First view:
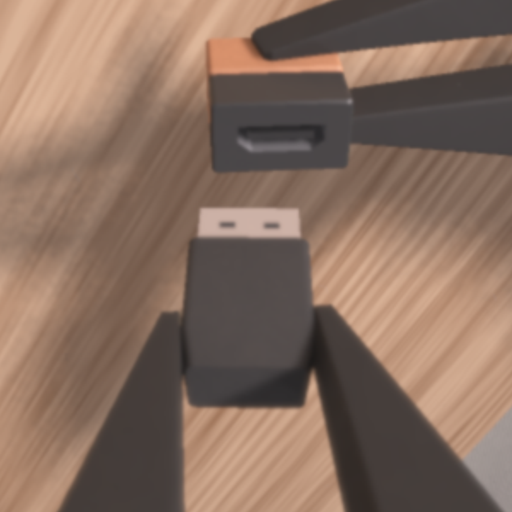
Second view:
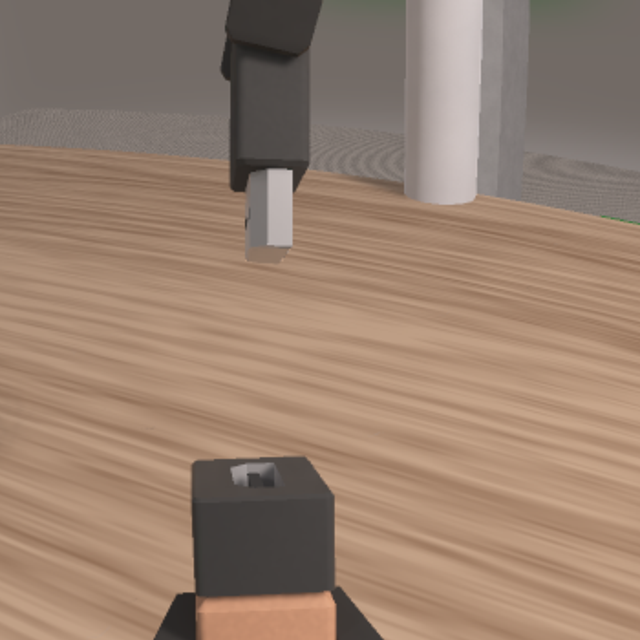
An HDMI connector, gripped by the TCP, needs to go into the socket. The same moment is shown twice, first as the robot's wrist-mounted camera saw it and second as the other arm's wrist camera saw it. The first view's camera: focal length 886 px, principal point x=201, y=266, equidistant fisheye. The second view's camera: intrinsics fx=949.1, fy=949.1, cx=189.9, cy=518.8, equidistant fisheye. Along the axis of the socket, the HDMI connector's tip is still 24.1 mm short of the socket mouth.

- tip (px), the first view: x=249, y=219
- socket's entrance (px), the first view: x=281, y=138
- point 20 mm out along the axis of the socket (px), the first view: x=295, y=213
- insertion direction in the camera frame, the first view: [-0.03, -0.68, 0.73]
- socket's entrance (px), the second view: x=255, y=474
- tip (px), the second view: x=266, y=256
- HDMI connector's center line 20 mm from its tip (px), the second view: x=267, y=90
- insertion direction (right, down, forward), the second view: [0.04, 0.97, 0.22]
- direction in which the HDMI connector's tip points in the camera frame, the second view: [-0.01, 0.99, 0.14]
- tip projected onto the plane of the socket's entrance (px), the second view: x=273, y=462
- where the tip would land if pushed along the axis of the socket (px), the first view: x=238, y=127
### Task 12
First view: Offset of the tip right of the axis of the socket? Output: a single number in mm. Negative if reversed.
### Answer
-6.9
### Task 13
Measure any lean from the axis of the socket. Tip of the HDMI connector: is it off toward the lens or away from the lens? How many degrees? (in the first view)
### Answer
Away from the lens, 3.9°
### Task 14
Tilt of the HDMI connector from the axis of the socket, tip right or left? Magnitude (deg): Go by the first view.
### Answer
right, 4.2°
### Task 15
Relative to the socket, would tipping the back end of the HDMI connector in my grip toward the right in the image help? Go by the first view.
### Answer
Yes
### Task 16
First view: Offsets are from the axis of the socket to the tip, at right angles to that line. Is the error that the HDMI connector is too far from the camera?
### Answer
No
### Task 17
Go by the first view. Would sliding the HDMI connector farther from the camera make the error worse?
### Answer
No
